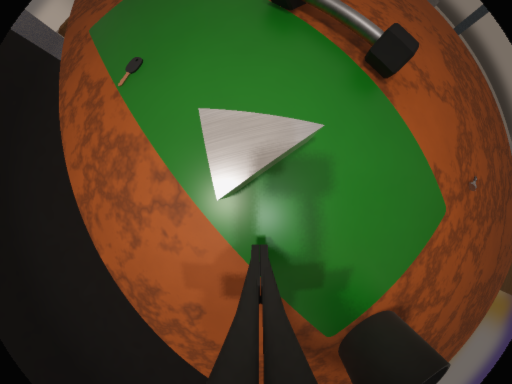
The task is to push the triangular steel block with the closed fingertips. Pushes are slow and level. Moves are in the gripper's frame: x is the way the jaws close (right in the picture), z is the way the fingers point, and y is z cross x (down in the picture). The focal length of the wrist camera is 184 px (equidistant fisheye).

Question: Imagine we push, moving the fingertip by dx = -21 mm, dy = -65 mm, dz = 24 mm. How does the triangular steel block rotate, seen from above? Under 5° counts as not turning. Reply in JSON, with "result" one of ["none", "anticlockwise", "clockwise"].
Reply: {"result": "clockwise"}
